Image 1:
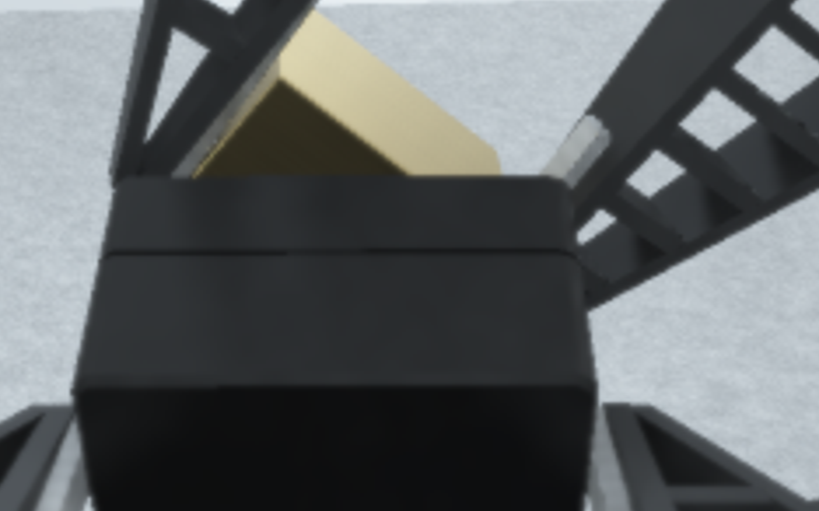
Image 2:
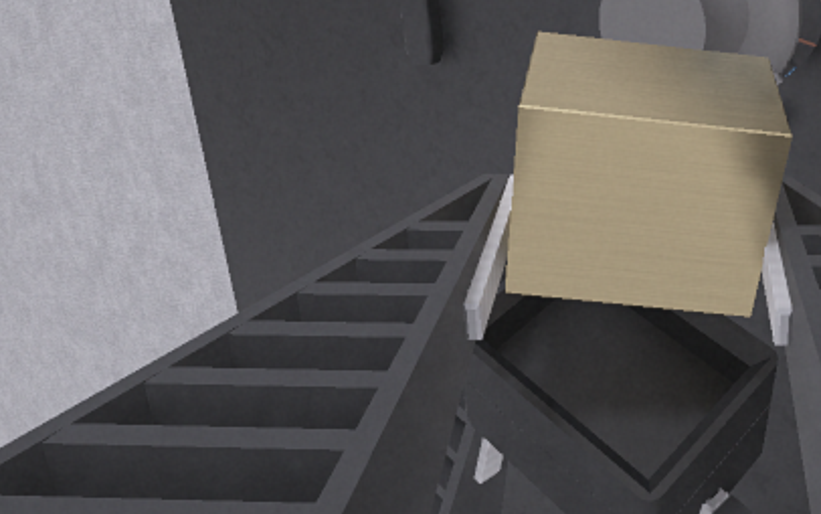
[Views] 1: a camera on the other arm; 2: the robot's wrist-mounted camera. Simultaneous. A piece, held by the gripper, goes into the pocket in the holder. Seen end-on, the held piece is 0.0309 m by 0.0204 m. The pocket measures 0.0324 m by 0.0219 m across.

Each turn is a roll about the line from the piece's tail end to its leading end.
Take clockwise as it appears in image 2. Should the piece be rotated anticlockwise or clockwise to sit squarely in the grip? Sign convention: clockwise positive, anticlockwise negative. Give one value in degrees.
2

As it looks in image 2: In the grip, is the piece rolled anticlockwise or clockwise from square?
Anticlockwise

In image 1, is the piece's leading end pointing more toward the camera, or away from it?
Toward
